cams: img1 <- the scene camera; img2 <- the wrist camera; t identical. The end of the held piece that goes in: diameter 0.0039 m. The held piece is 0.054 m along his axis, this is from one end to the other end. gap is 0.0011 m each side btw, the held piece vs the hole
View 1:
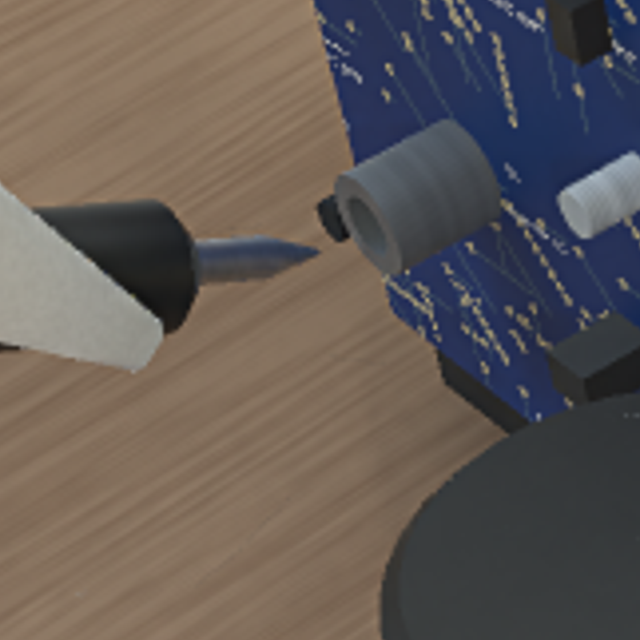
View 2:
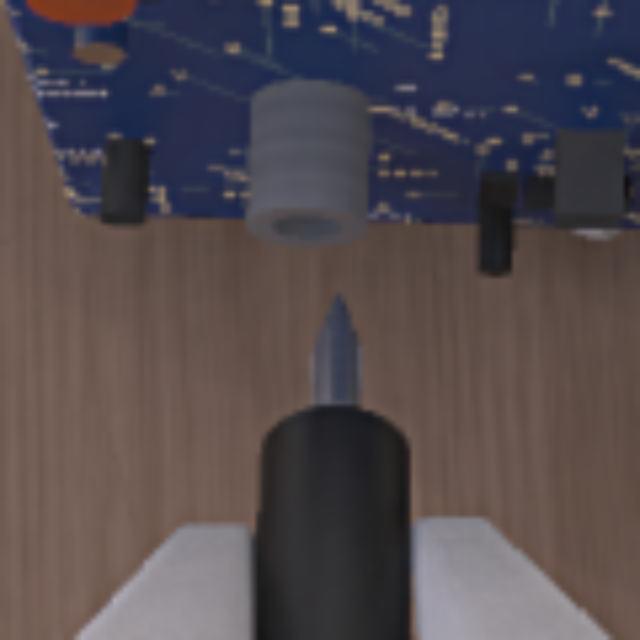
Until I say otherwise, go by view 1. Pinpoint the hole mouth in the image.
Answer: [367, 226]

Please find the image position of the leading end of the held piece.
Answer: [317, 252]

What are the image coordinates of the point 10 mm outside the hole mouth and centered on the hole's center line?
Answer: [275, 276]

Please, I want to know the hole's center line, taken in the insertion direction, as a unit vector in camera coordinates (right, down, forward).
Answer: [0.75, -0.52, 0.40]

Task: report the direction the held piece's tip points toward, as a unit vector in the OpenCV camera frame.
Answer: [0.71, -0.20, 0.68]

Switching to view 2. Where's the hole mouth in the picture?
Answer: [306, 227]

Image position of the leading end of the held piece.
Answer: [338, 295]

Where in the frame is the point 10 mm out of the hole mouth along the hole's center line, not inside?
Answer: [302, 341]

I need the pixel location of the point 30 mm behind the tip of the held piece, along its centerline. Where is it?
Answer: [332, 594]

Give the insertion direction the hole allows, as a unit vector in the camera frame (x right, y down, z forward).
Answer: [0.03, -0.98, 0.21]

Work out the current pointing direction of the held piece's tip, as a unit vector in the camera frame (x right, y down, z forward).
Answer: [0.02, -0.80, 0.60]

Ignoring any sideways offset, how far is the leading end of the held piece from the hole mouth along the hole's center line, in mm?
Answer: 7 mm

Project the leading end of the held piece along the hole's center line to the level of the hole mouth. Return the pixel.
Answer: [341, 218]

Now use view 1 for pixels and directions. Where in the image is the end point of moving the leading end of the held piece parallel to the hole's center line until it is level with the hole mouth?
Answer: [379, 217]

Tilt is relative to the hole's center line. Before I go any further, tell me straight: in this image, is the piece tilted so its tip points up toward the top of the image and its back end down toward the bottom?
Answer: No

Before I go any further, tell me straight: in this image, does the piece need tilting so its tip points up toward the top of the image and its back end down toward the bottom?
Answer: Yes

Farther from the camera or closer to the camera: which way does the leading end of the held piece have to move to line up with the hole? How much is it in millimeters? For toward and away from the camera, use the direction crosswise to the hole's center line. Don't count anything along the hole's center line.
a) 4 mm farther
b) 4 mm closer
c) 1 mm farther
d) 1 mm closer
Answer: a

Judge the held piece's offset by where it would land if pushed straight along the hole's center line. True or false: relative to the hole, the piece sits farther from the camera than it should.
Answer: False

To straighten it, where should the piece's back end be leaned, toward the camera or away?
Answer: It should be leaned away from the camera.

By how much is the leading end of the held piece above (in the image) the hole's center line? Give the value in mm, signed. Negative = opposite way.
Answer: 0
